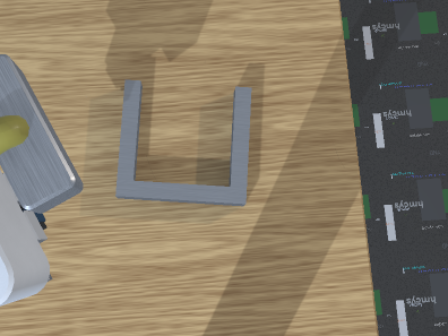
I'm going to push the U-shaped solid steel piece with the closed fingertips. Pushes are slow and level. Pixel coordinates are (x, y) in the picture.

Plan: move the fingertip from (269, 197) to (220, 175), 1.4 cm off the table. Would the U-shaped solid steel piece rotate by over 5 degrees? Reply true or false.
false
